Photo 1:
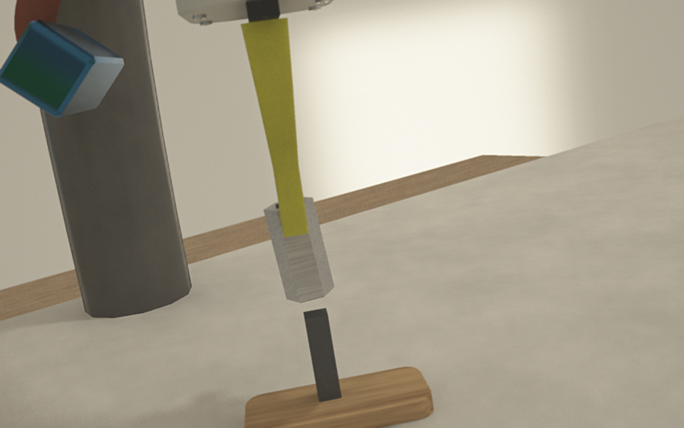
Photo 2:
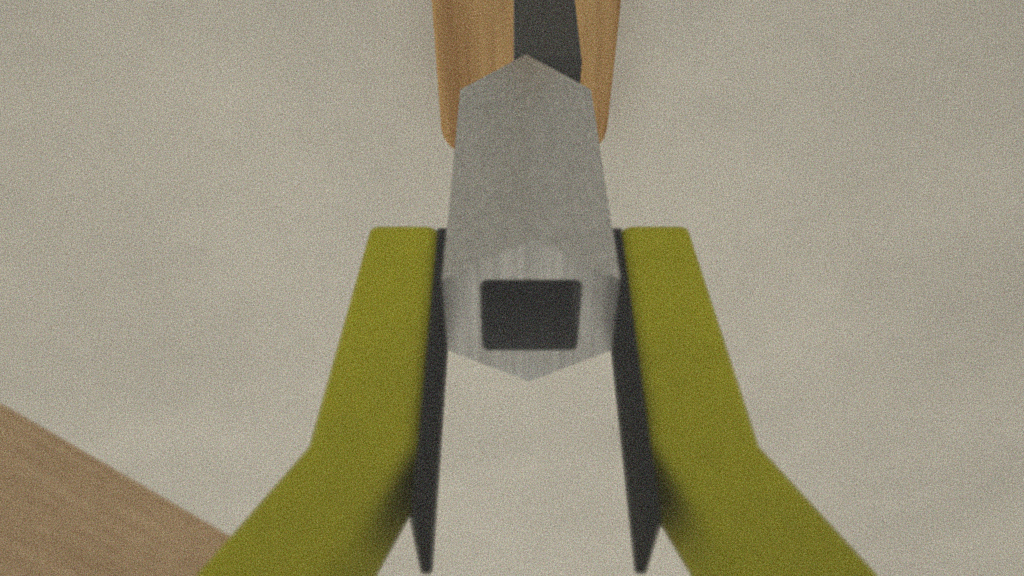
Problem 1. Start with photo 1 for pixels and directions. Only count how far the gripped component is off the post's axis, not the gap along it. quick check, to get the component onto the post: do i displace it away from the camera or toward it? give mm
away from the camera, 3.2 mm

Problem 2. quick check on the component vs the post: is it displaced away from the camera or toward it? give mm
toward the camera, 3.2 mm

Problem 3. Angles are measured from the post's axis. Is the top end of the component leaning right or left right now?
Left
